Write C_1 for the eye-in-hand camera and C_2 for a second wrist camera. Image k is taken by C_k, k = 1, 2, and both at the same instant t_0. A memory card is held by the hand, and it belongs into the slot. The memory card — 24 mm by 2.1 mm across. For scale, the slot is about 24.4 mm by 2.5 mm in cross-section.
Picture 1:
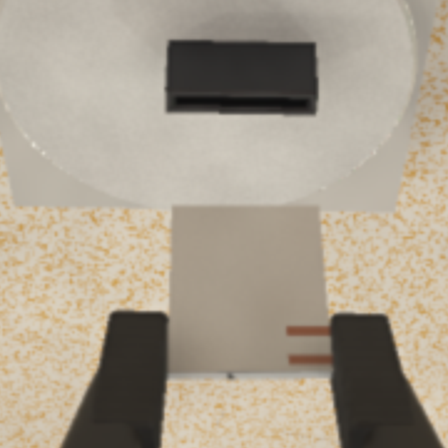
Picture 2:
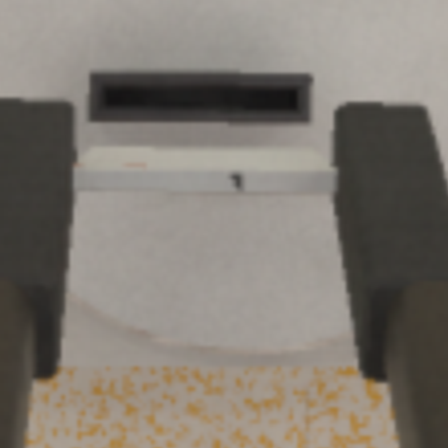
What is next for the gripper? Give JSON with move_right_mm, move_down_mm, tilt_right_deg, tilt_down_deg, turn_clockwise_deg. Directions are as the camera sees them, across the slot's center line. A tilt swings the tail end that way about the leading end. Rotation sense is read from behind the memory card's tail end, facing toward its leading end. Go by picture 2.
{"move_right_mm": 0.5, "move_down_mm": -5.4, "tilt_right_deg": 1, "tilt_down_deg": 0, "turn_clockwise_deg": 0}

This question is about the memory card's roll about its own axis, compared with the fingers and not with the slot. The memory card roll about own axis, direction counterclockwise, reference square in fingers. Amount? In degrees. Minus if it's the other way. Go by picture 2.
0.0
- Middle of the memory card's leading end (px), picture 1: (245, 208)
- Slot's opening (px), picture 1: (241, 103)
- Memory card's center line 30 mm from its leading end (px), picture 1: (250, 364)
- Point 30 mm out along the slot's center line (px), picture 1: (241, 229)
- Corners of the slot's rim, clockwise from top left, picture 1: (174, 97), (308, 100), (307, 110), (175, 107)
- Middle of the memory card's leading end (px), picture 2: (202, 157)
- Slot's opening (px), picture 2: (200, 98)
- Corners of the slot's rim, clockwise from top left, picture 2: (103, 87), (298, 89), (298, 109), (102, 107)
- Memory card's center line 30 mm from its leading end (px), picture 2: (205, 179)
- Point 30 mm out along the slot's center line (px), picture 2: (207, 107)
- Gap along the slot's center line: 30.1 mm
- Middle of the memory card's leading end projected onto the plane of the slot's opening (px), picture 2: (196, 141)
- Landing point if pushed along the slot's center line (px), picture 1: (244, 82)

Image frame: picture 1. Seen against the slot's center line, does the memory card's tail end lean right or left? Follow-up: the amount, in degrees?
Right, 1.1°

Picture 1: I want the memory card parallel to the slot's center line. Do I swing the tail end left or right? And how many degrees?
Left, 1.1°
